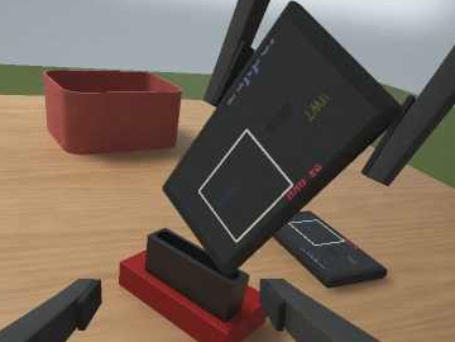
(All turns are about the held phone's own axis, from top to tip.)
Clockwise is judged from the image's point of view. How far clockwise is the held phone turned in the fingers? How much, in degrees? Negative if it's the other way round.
-2.9
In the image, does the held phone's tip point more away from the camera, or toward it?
Away
